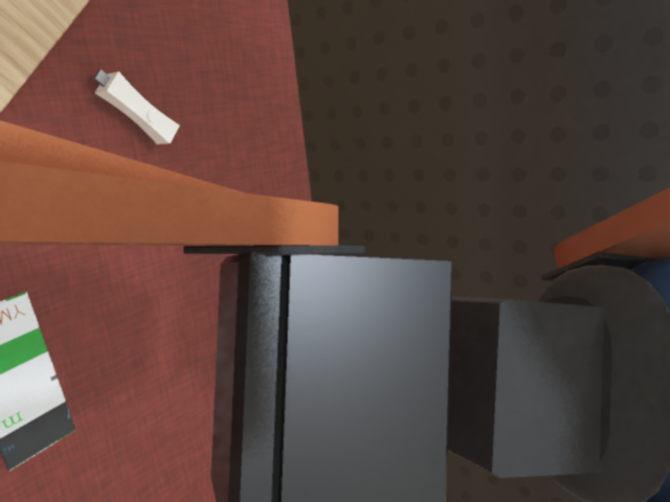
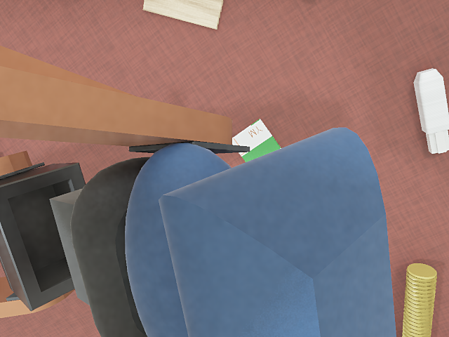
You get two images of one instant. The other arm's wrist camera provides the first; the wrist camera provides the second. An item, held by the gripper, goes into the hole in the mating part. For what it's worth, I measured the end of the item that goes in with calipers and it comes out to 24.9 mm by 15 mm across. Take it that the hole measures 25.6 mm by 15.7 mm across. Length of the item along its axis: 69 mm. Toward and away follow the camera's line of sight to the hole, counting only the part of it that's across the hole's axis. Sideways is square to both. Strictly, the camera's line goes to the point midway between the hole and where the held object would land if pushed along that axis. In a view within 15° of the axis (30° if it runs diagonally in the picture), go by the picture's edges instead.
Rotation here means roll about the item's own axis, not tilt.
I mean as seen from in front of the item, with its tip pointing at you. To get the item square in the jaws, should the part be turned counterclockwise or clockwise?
counterclockwise
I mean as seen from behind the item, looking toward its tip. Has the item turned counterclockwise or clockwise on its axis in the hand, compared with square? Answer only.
counterclockwise
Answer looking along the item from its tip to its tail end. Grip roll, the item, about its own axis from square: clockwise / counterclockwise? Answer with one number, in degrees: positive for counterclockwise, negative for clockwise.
-16.5
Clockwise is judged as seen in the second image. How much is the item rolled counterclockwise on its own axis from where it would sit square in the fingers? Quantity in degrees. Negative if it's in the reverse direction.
16.5
